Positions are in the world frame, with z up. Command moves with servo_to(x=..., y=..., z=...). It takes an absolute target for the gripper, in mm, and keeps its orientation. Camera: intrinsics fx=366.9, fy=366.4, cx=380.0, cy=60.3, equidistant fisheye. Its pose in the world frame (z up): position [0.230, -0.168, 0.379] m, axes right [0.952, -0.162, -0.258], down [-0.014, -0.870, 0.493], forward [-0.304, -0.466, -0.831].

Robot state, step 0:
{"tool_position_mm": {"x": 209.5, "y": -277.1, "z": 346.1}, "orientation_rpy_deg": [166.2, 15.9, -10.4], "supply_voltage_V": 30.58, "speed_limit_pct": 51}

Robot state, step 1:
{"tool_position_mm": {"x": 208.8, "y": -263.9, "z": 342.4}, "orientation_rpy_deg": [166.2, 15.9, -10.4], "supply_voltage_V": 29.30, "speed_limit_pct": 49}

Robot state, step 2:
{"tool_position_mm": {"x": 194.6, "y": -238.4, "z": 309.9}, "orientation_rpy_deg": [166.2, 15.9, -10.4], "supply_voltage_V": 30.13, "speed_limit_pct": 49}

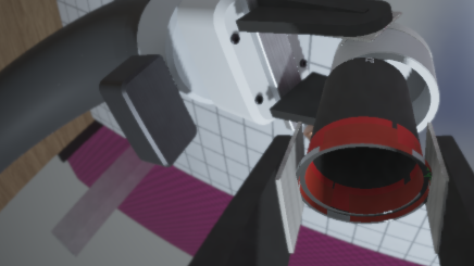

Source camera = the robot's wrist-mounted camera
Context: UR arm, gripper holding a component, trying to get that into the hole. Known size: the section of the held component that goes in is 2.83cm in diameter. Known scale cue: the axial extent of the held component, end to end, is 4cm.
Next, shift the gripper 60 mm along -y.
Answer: servo_to(x=194.6, y=-298.4, z=309.9)

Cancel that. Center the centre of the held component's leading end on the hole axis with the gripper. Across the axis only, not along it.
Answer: servo_to(x=198.8, y=-244.1, z=308.7)
